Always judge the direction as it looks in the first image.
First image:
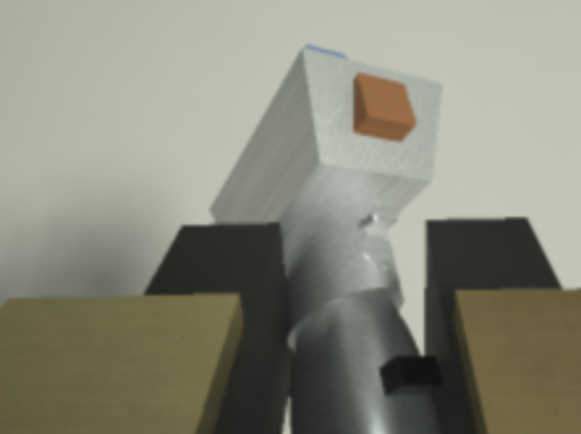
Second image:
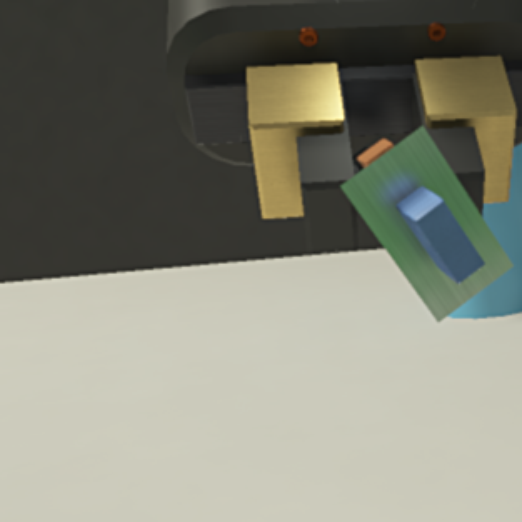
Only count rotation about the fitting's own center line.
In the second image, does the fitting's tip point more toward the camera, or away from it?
Toward
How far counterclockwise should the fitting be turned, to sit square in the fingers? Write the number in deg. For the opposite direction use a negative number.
31
